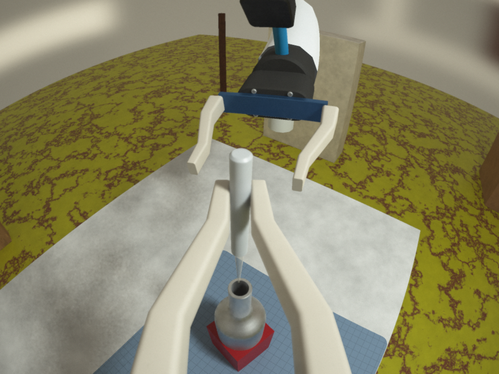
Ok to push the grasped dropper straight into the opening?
Yes. It's lined up and straight, so guide it straight in.
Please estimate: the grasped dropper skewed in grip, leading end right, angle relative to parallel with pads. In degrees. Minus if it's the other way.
-1
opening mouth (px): (240,288)
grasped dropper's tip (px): (238,281)
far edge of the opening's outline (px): (239,280)
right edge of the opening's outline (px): (249,288)
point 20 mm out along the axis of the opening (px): (239,275)
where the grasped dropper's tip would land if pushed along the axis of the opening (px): (238,288)
